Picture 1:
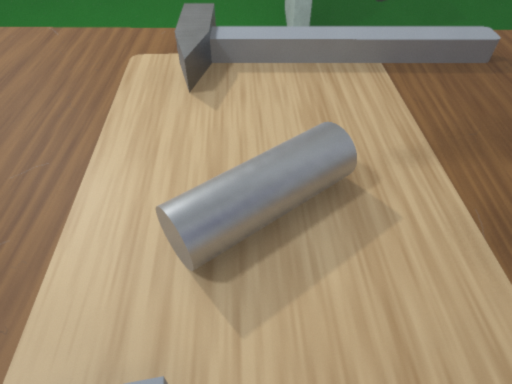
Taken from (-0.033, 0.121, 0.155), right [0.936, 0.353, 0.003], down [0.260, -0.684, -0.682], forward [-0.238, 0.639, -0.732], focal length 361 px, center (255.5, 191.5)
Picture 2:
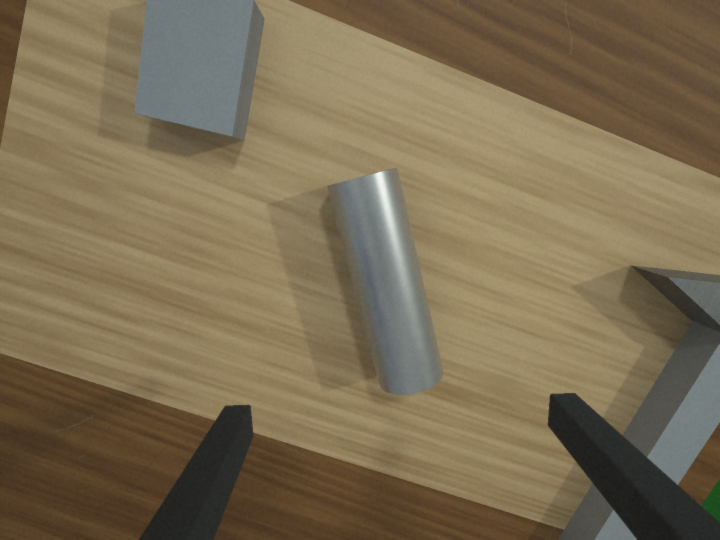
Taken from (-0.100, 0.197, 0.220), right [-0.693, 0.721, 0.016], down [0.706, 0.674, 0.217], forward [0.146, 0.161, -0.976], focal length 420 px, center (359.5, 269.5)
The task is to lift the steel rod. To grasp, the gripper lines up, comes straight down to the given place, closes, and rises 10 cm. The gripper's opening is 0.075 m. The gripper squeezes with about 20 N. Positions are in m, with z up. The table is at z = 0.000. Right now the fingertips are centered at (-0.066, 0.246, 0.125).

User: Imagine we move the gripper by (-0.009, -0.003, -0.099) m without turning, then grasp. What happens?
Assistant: It slips out of the fingers as they lift.
